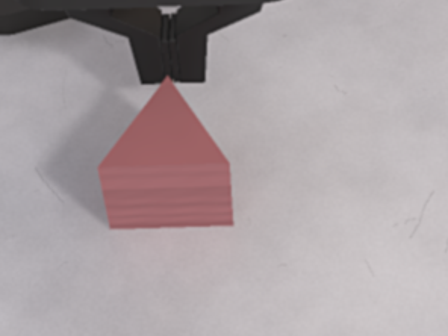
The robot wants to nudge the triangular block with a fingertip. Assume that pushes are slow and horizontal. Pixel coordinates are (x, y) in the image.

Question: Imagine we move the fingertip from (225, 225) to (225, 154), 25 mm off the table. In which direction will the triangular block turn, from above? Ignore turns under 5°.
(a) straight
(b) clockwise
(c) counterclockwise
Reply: c

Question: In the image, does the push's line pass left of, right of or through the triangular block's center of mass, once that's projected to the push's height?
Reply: Right of it

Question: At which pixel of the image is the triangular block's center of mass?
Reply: (169, 166)

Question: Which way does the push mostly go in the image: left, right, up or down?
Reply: up
